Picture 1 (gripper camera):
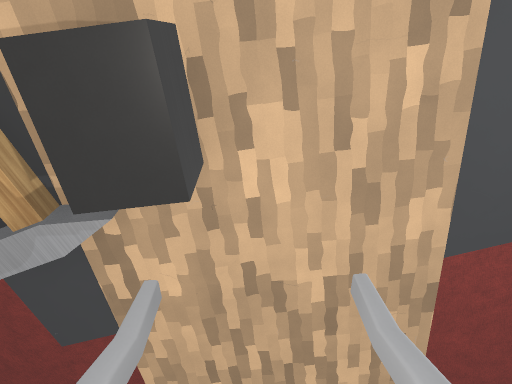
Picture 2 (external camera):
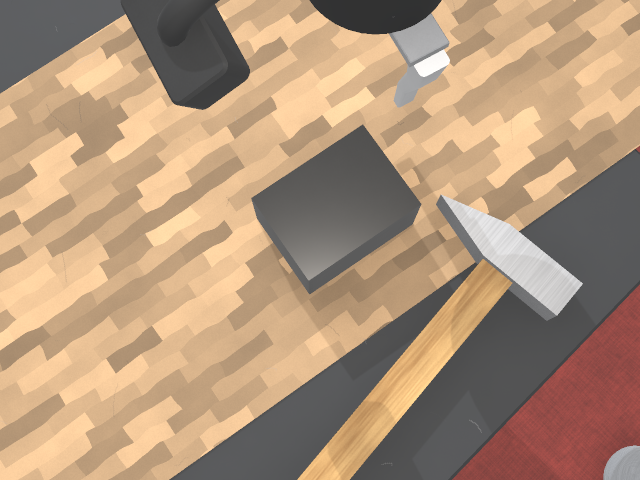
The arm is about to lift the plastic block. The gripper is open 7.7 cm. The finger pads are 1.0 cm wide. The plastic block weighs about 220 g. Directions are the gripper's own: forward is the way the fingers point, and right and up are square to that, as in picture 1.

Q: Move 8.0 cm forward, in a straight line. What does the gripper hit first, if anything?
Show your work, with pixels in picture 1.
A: Path of the gripper's tip: (256, 286) to (253, 195)
Height above the table: 9.4 cm to 1.4 cm
Nothing is in the way.
Answer: Nothing
